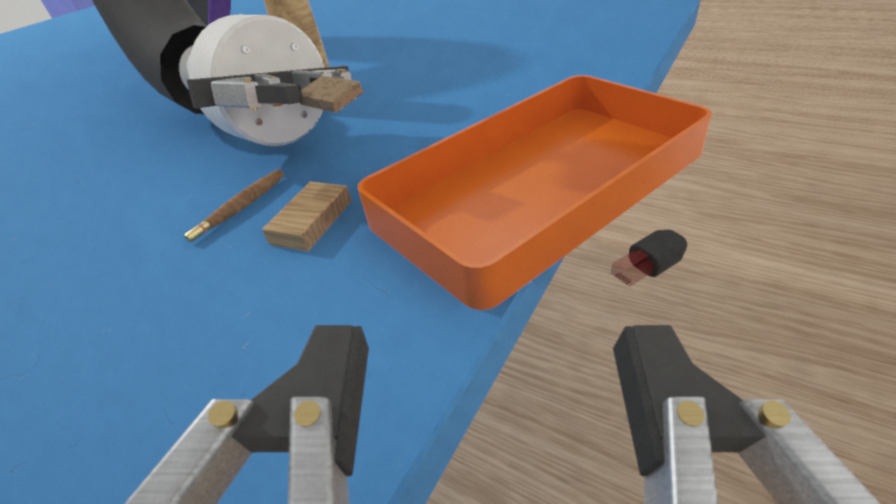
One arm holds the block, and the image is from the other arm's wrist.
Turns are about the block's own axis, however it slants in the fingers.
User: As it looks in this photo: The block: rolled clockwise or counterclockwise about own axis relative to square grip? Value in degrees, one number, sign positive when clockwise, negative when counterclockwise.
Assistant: -24

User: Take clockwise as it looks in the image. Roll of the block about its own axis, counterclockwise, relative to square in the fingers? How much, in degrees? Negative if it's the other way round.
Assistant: 24

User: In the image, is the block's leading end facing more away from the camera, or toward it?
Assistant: toward

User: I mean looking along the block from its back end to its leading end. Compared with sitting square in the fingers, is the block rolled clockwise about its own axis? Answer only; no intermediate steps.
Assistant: yes

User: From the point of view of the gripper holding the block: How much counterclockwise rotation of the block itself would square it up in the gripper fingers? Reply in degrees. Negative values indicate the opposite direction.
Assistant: 24
